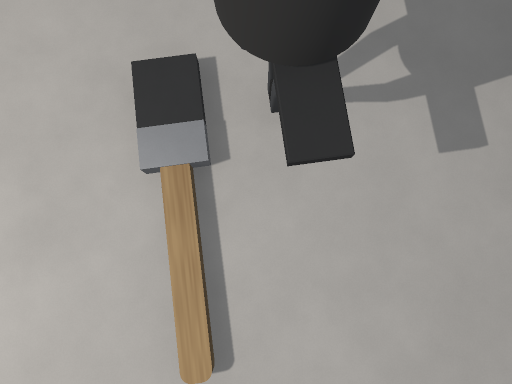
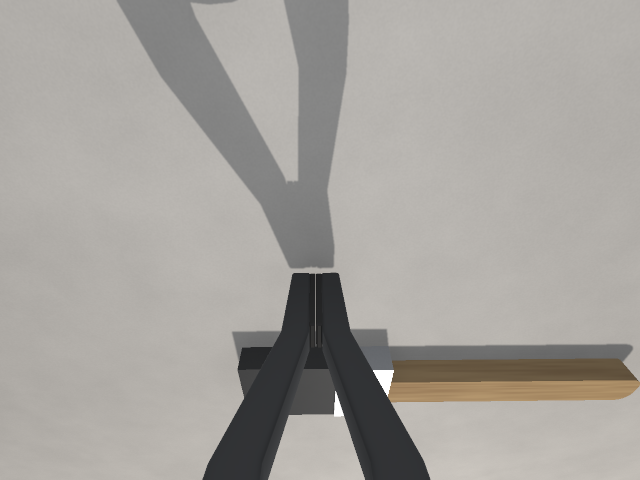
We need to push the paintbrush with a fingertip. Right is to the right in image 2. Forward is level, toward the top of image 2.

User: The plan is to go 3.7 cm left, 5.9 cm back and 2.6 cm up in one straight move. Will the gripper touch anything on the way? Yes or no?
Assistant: No
